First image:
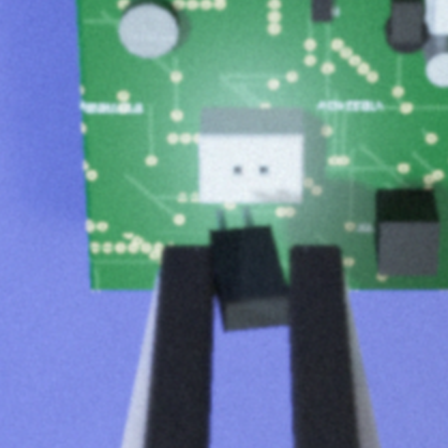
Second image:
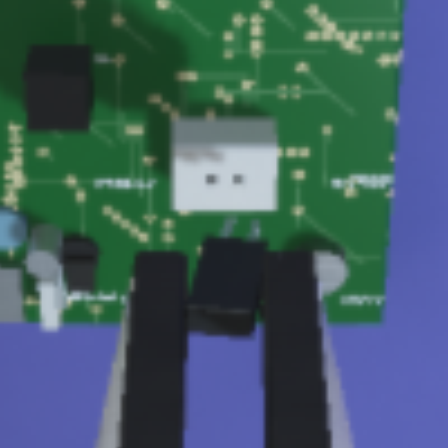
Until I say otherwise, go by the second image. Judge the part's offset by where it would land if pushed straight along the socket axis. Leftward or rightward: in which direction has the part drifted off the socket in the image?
Rightward

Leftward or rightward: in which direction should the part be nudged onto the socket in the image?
Leftward

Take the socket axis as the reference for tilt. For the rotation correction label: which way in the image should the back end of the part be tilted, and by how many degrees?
Right, 9°

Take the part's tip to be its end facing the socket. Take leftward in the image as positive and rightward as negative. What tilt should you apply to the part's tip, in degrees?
9°

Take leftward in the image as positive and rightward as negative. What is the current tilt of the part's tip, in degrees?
-9°
